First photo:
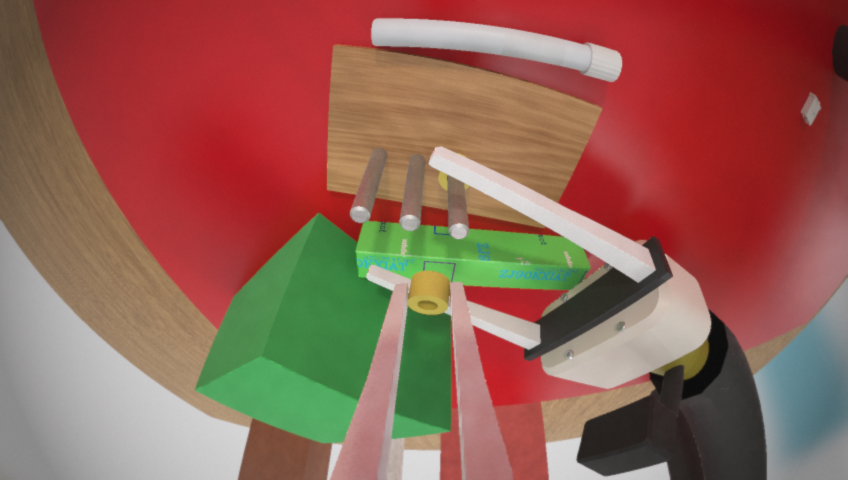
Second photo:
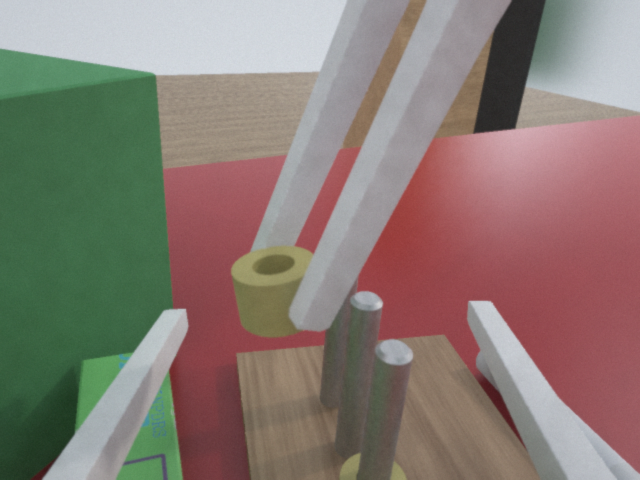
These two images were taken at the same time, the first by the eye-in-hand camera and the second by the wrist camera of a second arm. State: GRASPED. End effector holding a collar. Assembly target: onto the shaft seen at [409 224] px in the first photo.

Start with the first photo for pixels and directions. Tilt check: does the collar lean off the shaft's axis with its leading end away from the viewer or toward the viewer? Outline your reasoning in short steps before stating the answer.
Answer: If it were straight, the collar would be seen about 50° from end-on
It's seen about 58° from end-on
Its tail end leans 58 - 50 = 8° away from the viewer, so its leading end points toward the viewer
Final answer: Toward

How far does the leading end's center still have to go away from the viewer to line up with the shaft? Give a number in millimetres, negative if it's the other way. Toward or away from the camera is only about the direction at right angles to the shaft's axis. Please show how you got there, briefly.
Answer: The first photo: leading end at (430, 281), shaft at (409, 224)
The second photo: leading end at (281, 314), shaft at (366, 297)
Let g be the gap along the axis, d the offset away from the first photo's camera, and s the offset to the right in the first photo
s ≈ 9.4 mm
In the first photo it looks 21.0 mm out along the axis: 0.65 g + 0.76 d - 0.05 s = 21.0
In the second photo it looks -5.3 mm out along the axis: 0.85 g - 0.26 d - 0.47 s = -5.3
Solving: g = 6.0 mm, d = 23.1 mm
Final answer: -23.1
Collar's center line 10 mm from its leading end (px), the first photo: (427, 303)
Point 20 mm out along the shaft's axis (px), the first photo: (404, 266)
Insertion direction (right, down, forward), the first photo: [0.04, -0.68, 0.73]
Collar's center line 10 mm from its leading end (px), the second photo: (274, 268)
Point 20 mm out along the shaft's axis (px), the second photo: (377, 217)
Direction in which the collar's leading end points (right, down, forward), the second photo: [0.10, 0.91, 0.41]
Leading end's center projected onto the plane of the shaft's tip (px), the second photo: (280, 339)
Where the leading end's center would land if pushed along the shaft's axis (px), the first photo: (431, 270)

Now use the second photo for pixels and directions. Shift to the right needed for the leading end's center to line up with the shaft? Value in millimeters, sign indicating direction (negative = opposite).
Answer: 17.5

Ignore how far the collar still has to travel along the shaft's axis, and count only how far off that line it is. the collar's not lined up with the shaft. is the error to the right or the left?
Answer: to the left
